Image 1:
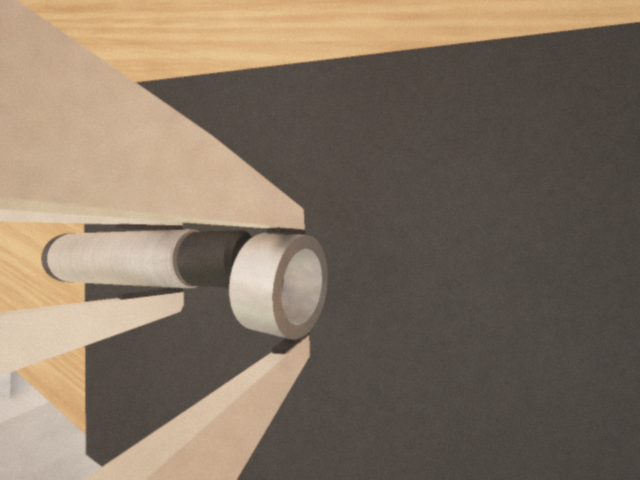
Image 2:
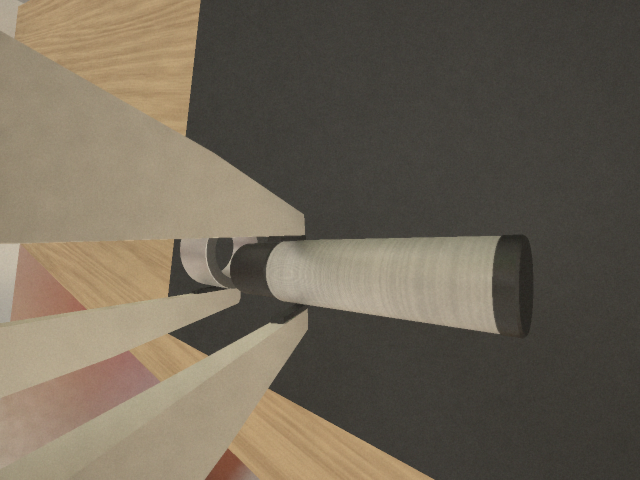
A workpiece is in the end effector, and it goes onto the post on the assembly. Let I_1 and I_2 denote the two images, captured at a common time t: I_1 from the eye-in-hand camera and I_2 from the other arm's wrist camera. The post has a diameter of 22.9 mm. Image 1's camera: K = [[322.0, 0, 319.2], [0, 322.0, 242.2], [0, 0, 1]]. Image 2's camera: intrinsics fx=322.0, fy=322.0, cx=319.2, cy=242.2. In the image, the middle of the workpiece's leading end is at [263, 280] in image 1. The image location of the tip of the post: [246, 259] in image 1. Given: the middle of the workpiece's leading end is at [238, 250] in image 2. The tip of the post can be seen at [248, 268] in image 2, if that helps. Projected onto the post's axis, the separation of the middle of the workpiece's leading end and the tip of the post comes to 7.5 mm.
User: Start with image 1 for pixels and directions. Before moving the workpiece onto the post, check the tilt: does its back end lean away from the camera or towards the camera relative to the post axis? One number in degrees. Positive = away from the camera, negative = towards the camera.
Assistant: -7
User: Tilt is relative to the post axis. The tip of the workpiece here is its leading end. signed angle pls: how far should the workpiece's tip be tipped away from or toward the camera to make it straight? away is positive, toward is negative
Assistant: -7°
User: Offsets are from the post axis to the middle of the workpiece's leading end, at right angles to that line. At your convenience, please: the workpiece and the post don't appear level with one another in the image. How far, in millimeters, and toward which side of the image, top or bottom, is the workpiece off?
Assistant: Toward the bottom, 8.2 mm
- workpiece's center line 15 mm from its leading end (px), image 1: [296, 285]
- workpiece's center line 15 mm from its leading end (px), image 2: [217, 248]
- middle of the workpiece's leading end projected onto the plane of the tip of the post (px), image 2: [248, 250]
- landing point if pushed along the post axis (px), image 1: [247, 280]
